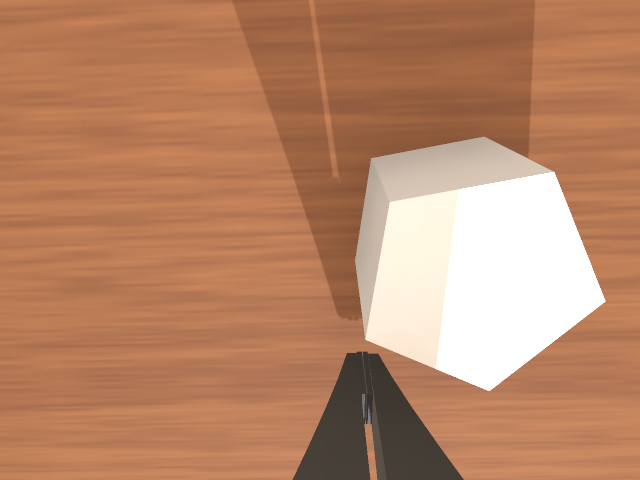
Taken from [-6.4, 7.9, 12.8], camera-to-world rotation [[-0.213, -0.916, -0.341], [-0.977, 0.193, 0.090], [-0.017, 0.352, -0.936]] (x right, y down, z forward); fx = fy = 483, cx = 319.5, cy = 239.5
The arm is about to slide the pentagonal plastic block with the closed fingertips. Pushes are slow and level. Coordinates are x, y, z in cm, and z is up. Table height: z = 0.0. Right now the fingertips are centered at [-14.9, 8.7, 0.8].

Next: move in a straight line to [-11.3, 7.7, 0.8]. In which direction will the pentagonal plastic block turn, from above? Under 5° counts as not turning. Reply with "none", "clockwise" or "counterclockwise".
clockwise

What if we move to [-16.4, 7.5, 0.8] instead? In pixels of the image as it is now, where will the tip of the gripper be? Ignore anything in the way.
[408, 400]
